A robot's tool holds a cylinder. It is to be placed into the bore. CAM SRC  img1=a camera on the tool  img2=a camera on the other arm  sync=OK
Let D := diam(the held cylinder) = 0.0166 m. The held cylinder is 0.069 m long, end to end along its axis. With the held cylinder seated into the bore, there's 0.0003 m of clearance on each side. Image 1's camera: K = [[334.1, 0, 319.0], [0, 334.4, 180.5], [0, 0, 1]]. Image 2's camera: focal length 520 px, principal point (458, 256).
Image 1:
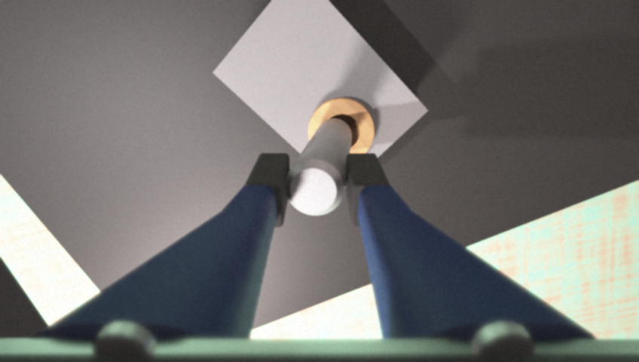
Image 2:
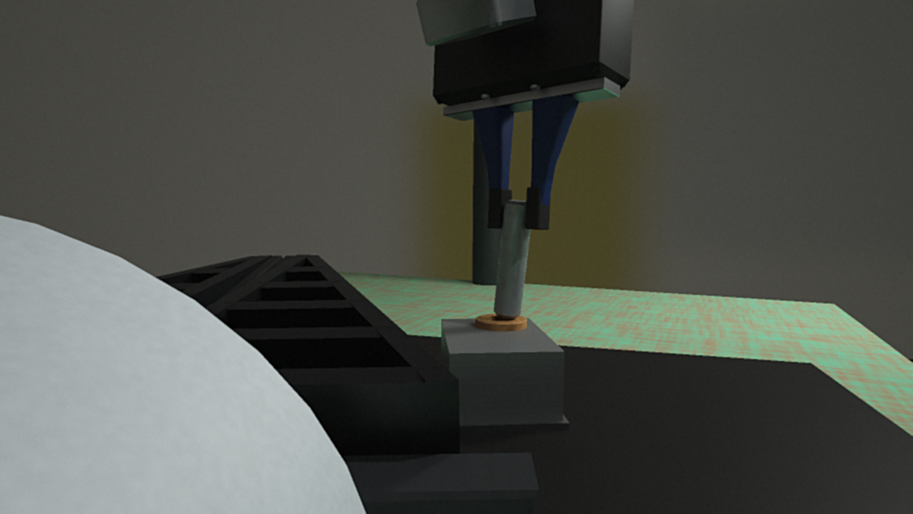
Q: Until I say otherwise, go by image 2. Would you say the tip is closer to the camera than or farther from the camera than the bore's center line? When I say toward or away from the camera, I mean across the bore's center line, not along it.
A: closer
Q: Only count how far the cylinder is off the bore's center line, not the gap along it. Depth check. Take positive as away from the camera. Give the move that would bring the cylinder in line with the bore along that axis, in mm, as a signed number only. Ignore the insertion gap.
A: +1.2
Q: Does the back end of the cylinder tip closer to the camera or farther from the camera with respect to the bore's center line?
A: closer
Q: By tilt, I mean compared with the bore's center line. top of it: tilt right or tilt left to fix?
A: left
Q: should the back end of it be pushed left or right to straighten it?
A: left
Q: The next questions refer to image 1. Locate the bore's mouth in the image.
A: (341, 132)
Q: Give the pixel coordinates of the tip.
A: (334, 135)
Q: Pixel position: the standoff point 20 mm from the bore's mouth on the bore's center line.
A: (344, 142)
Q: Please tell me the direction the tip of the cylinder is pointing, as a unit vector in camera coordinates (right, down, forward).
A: [0.12, -0.34, 0.93]
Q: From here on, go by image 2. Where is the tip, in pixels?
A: (506, 315)
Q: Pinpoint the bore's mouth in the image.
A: (501, 318)
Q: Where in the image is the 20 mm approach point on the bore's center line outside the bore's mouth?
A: (501, 285)
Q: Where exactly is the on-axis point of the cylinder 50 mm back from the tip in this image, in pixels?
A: (515, 233)
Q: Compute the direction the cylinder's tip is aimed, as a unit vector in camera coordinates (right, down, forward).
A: [-0.09, 0.98, 0.16]
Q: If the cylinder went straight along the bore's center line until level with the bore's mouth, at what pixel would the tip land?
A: (506, 318)
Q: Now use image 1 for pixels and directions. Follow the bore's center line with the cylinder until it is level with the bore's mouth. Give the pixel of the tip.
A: (334, 134)
